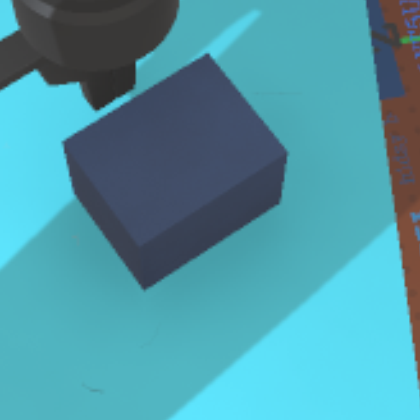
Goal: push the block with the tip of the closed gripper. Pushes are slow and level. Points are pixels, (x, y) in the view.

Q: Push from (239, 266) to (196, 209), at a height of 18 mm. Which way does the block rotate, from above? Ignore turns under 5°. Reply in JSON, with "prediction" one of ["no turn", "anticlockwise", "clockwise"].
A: {"prediction": "no turn"}
